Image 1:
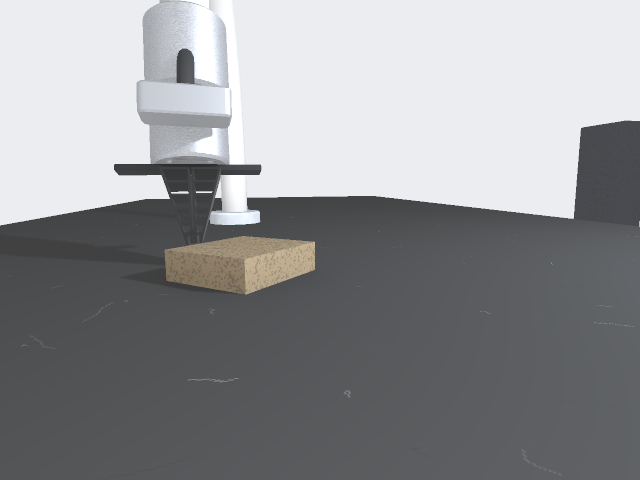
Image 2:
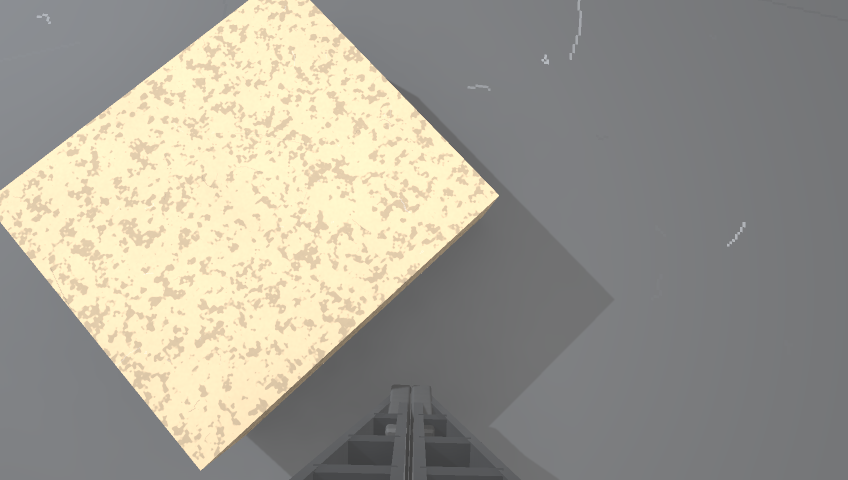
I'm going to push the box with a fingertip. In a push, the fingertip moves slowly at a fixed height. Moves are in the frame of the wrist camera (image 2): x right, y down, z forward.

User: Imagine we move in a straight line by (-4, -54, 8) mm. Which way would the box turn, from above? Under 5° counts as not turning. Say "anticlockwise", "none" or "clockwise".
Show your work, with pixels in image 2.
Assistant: The push goes from (410, 422) to (395, 205).
In image 2, it goes mostly up.
The center of mass is at (264, 210).
The push's line passes right of the center of mass.
Pushing up, right of the center of mass, turns it counterclockwise.
Answer: anticlockwise
